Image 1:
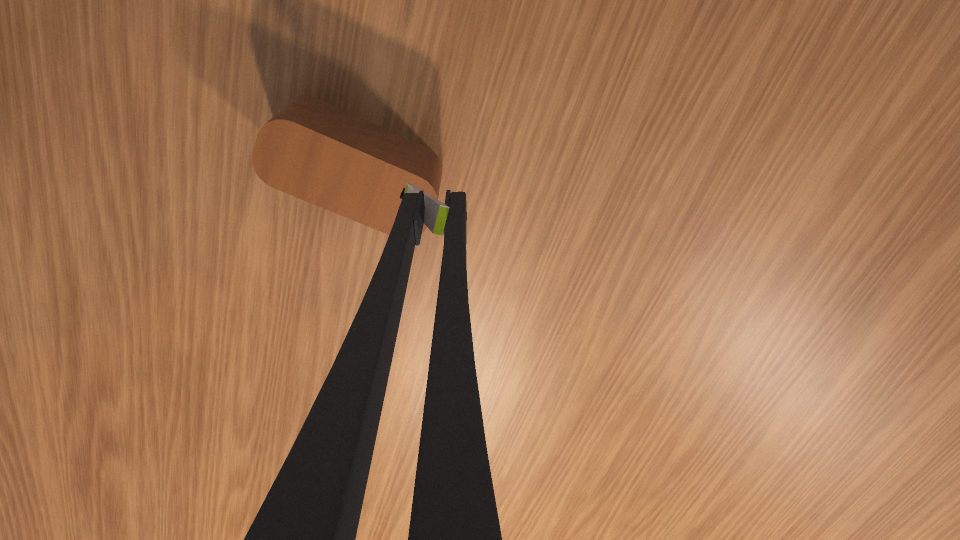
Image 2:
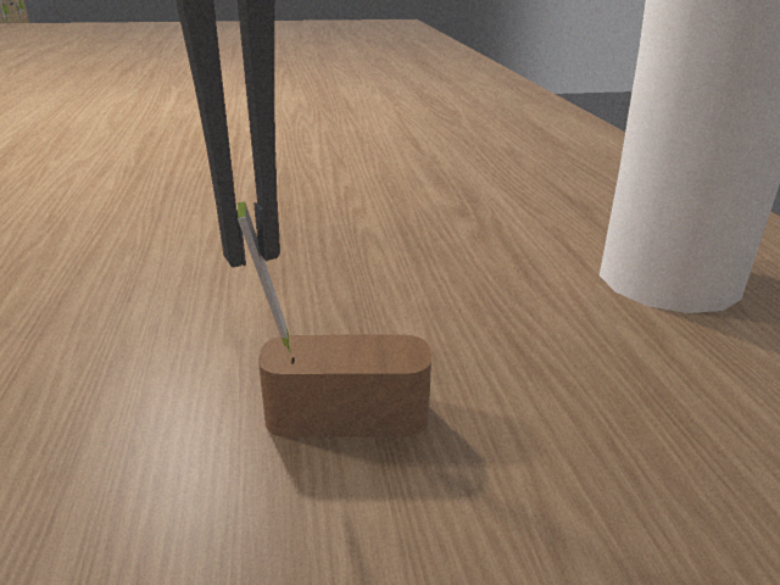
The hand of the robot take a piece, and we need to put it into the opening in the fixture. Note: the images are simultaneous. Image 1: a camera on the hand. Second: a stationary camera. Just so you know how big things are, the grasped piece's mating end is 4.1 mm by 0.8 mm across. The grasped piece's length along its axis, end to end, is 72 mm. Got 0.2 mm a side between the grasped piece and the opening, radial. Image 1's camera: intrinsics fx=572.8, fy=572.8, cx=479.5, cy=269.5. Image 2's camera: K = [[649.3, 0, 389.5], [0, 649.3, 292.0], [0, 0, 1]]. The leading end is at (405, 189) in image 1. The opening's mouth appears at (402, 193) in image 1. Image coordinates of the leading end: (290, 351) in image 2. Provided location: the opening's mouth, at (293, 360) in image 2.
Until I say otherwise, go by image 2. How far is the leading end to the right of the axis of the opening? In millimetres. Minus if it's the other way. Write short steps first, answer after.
Leading end at (290, 351), opening at (293, 360)
Gap along the axis ≈ 8.0 mm
Pushed straight in, it lands at (291, 368)
Its miss has a component of 1.8 px to the left
Scale that way ≈ 2.68 px/mm
Offset = 1.8 / 2.68 = 0.7 mm
Final answer: -0.7
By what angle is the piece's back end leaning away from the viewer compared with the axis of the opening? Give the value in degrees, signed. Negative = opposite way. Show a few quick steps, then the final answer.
If it were straight, the piece would be seen about 56° from end-on
It's seen about 36° from end-on
Its back end leans 56 - 36 = 20° toward the viewer, so its leading end points away from the viewer
Final answer: -20
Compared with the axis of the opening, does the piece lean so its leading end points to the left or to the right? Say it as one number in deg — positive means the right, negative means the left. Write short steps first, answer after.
Leading end at (290, 351)
50 mm back along its center line: (259, 260)
If it were straight, that would be at (280, 225)
The difference has a component of 23.4 px to the left
At about 3.18 px/mm, that's 23.4 / 3.18 = 7.4 mm
Its back end leans asin(7.4 / 50) = 9° that way, so its leading end points to the right
Final answer: +9
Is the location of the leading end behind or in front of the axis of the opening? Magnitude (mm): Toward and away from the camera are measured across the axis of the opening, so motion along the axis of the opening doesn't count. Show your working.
Image 2: leading end at (290, 351), opening at (293, 360)
Image 1: leading end at (405, 189), opening at (402, 193)
Let g be the gap along the axis, d the offset away from image 2's camera, and s the offset to the right in image 2
s ≈ -0.7 mm
In image 2 it looks 3.6 mm out along the axis: 0.83 g + 0.56 d = 3.6
In image 1 it looks -1.5 mm out along the axis: 0.43 g + 0.9 d + 0.04 s = -1.5
Solving: g = 8.0 mm, d = -5.5 mm
Final answer: in front, 5.5 mm
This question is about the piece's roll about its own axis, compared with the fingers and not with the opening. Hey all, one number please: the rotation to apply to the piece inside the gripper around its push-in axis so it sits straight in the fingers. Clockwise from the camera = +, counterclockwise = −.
-17°
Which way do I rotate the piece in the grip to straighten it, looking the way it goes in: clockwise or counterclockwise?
counterclockwise
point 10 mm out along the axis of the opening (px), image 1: (399, 205)
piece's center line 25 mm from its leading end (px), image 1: (414, 197)
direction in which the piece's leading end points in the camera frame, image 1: [-0.24, -0.23, 0.94]
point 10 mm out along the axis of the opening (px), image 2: (291, 338)
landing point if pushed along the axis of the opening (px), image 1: (408, 180)
